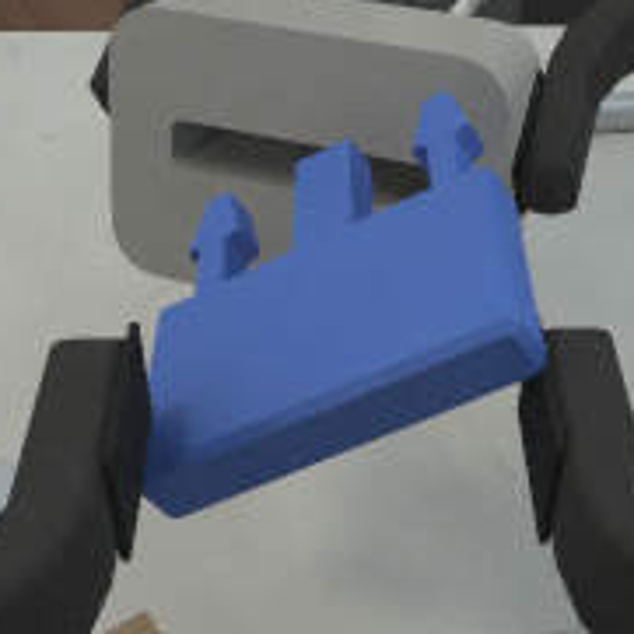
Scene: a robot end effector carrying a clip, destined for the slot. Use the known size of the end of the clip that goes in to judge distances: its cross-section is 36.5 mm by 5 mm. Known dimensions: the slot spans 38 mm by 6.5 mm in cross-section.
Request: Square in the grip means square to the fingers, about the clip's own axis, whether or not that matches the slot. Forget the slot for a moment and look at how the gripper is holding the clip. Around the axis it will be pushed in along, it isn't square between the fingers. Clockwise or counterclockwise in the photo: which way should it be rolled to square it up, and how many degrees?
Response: clockwise, 30.5 degrees

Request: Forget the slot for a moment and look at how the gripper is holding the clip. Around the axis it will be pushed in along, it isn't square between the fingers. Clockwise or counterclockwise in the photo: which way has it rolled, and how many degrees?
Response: counterclockwise, 30.5 degrees

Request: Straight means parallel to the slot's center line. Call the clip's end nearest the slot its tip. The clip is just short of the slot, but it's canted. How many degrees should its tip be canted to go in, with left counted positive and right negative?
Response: -19.5°

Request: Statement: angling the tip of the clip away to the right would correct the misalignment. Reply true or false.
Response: true

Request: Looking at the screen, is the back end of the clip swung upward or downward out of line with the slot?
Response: downward

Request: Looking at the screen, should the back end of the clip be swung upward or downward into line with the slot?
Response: upward

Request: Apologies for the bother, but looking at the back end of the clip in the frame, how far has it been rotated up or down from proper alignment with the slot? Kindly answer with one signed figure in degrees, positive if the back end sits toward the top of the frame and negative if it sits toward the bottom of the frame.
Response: -18.2°

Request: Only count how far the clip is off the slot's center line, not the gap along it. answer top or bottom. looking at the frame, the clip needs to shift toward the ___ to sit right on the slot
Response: bottom

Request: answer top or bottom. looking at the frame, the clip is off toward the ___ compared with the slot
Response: top

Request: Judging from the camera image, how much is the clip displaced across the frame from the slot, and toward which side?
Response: 7 mm toward the right

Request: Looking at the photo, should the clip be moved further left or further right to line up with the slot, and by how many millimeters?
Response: Further left, 7 mm

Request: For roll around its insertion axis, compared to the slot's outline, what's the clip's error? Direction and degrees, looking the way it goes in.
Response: Counterclockwise 30.5°
